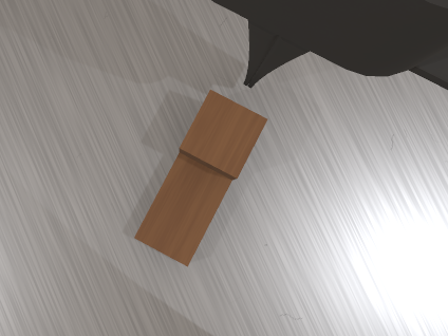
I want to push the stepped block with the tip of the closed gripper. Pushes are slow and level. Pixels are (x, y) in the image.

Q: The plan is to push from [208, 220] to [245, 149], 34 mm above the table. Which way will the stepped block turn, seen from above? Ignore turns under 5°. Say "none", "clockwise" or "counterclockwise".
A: counterclockwise
